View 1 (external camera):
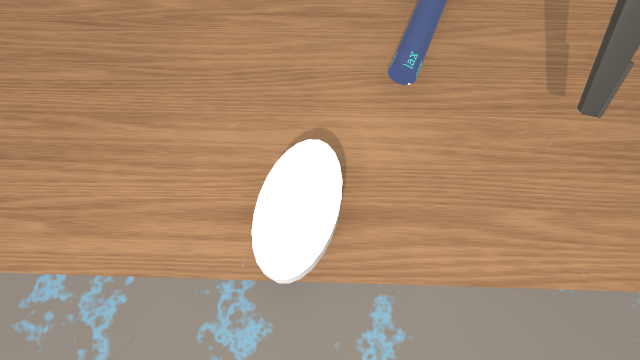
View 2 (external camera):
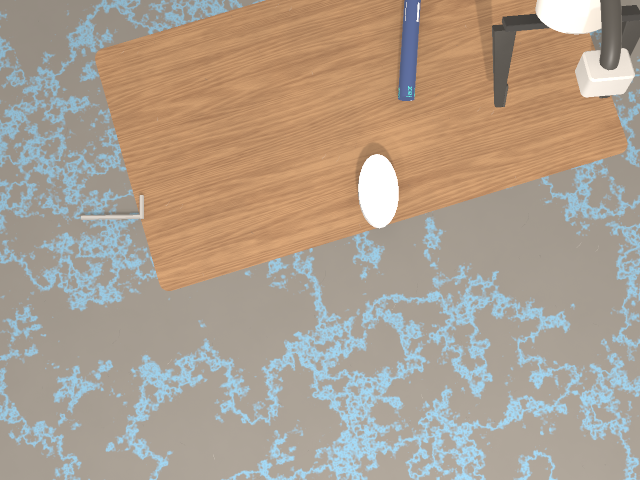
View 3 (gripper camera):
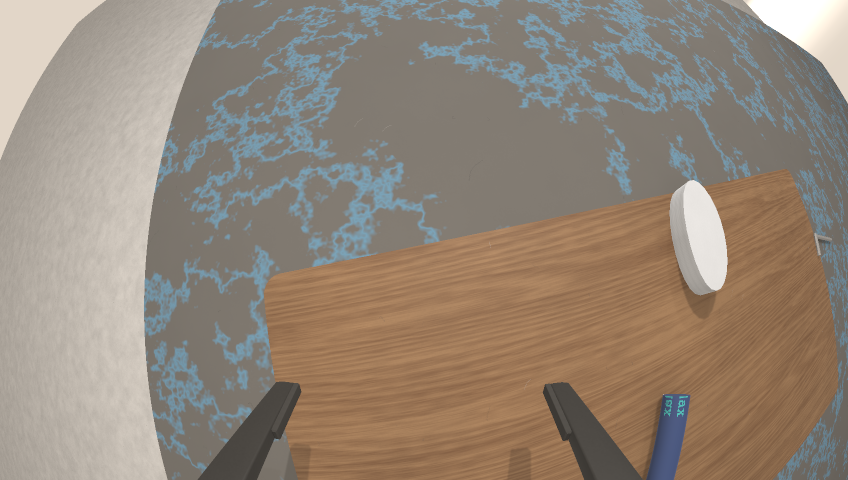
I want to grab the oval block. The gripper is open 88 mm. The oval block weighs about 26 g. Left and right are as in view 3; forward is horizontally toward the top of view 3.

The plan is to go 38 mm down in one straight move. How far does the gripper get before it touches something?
About 30 mm
